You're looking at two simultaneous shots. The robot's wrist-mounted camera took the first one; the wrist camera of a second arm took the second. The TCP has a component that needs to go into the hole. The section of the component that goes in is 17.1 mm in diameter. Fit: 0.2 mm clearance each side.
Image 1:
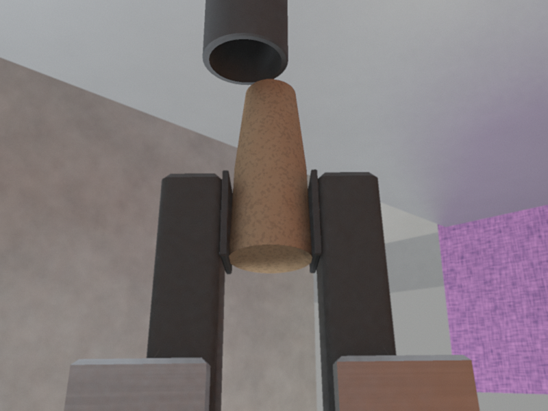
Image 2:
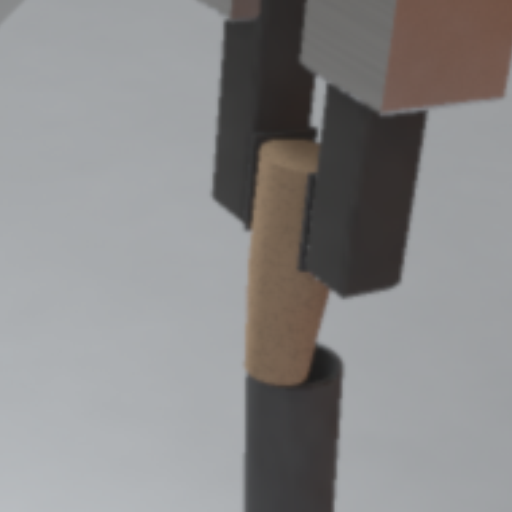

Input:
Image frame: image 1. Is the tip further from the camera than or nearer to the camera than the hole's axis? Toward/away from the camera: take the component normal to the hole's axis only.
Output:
further
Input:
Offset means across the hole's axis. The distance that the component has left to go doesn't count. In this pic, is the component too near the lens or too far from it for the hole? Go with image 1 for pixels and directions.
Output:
Too far
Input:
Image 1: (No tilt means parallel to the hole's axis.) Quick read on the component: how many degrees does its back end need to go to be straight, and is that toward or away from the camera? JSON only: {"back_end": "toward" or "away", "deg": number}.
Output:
{"back_end": "away", "deg": 8}
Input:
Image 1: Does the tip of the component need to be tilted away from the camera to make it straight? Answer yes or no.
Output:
no
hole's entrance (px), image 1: (245, 62)
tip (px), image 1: (270, 96)
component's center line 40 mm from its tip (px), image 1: (270, 241)
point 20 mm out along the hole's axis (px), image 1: (243, 137)
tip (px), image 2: (275, 370)
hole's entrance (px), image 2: (295, 362)
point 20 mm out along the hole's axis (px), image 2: (298, 275)
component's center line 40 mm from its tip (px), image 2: (305, 179)
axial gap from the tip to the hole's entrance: 4 mm
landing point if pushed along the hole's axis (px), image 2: (275, 386)
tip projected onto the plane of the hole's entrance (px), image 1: (270, 83)
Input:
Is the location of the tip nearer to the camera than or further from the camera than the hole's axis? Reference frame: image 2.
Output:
nearer
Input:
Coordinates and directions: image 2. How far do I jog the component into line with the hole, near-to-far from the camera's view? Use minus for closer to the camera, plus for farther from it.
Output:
+10 mm
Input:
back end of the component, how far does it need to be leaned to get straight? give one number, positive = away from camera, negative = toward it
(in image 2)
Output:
-4°
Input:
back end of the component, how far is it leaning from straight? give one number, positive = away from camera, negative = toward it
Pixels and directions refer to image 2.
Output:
+4°
